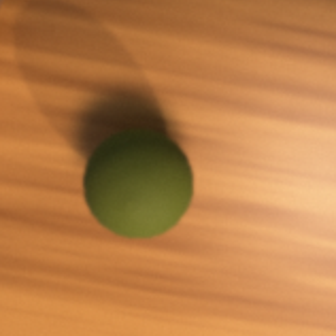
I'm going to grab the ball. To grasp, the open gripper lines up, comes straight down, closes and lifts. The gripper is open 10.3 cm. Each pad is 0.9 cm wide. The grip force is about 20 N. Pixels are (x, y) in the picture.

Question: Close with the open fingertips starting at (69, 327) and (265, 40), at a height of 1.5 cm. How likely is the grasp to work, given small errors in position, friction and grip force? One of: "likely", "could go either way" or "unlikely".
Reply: likely
